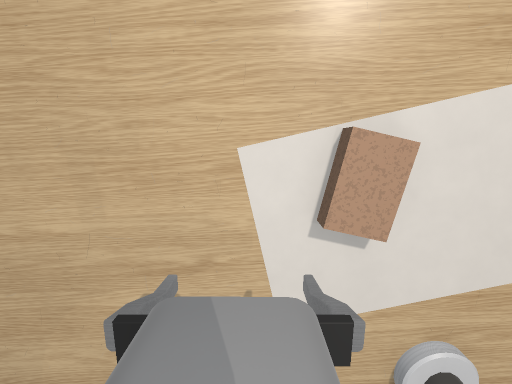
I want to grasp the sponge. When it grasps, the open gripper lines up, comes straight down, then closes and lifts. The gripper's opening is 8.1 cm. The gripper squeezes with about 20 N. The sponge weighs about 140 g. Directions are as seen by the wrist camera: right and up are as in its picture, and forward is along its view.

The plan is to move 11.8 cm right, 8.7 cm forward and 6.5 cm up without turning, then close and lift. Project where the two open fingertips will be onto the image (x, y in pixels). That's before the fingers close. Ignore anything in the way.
[323, 185] and [405, 186]

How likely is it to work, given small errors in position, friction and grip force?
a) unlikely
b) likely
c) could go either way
b
